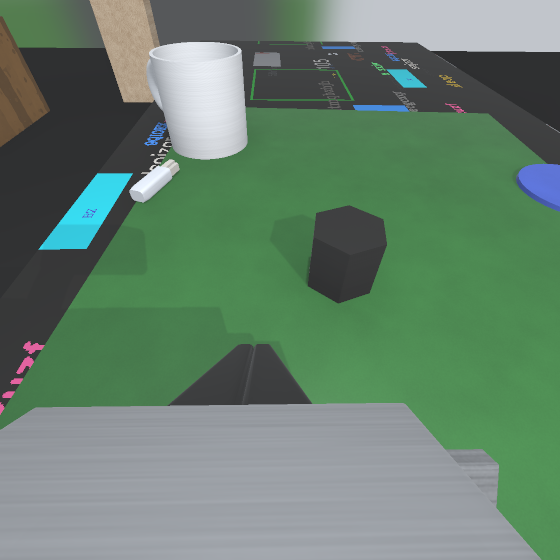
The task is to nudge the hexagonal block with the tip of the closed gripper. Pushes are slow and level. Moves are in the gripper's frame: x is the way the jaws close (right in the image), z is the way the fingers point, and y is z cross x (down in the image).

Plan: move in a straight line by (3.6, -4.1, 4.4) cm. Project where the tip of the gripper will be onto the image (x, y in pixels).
(316, 268)

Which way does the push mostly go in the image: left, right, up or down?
up

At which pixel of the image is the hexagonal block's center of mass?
(343, 254)

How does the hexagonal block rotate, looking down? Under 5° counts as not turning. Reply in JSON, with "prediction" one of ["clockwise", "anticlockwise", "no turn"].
{"prediction": "clockwise"}

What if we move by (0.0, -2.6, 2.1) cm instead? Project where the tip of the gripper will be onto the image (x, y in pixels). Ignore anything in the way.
(256, 298)
